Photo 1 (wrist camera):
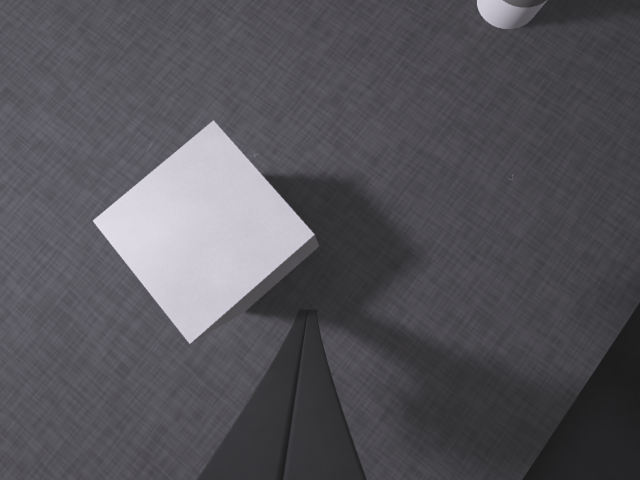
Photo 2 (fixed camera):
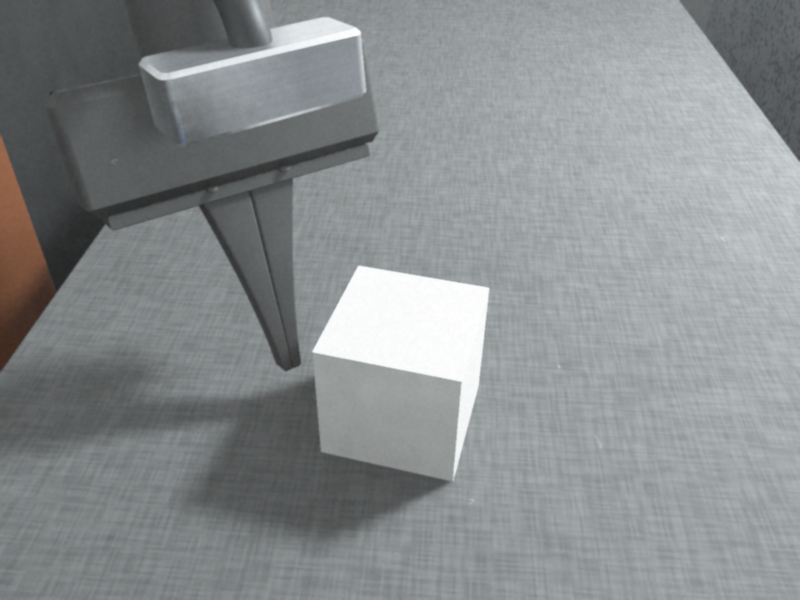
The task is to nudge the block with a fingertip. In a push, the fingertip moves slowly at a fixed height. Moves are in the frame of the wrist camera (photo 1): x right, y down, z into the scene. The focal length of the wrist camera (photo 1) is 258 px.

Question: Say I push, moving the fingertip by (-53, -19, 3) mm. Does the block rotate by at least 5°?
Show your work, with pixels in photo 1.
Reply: The push goes from (308, 317) to (214, 280).
In photo 1, it goes mostly left.
The center of mass is at (231, 236). Projected to the push's height, it's at (238, 238).
The push's line passes below the center of mass.
Pushing left, below the center of mass, turns it clockwise.
Answer: Yes

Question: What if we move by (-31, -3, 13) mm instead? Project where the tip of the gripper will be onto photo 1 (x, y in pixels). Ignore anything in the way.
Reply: (257, 305)
